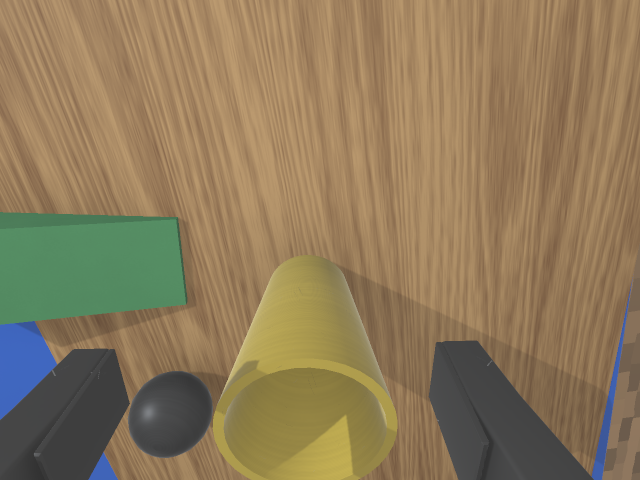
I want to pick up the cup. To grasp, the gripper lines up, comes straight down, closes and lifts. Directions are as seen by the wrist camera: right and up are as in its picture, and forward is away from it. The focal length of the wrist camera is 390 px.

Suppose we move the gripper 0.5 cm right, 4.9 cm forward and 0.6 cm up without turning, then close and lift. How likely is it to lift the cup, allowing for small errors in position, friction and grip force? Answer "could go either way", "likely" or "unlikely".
could go either way

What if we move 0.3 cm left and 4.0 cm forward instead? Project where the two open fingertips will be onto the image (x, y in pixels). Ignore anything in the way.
(170, 337) and (390, 332)

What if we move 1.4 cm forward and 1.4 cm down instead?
(148, 407) and (417, 401)

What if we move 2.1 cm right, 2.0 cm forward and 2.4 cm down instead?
(224, 431) and (481, 425)
